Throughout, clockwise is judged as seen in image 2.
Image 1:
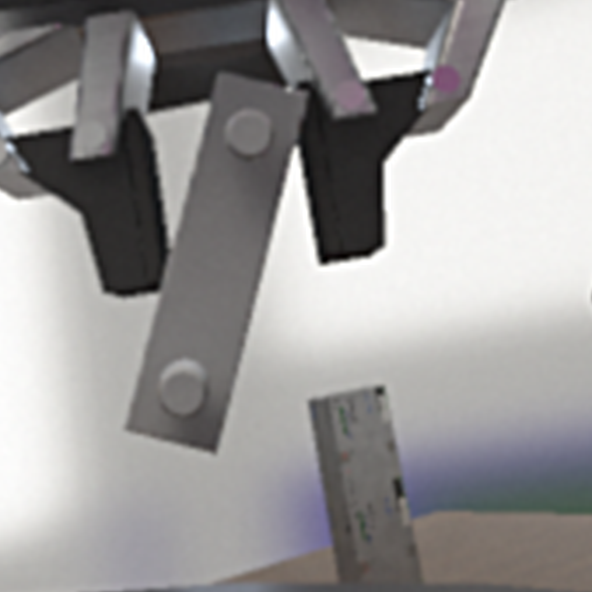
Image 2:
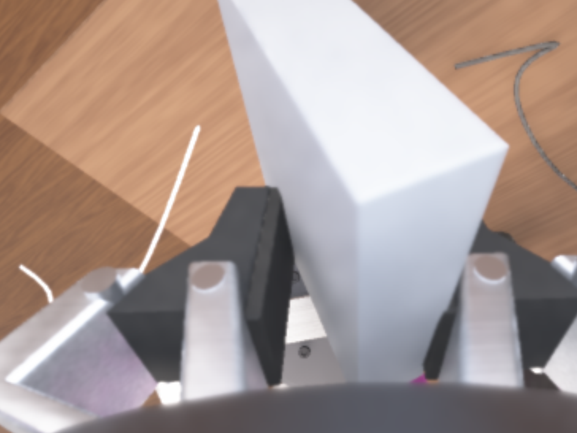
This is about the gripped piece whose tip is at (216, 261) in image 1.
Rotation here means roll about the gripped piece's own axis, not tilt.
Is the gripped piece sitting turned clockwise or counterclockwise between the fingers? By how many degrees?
Counterclockwise, 24°
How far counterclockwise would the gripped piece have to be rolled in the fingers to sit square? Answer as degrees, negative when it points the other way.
-24
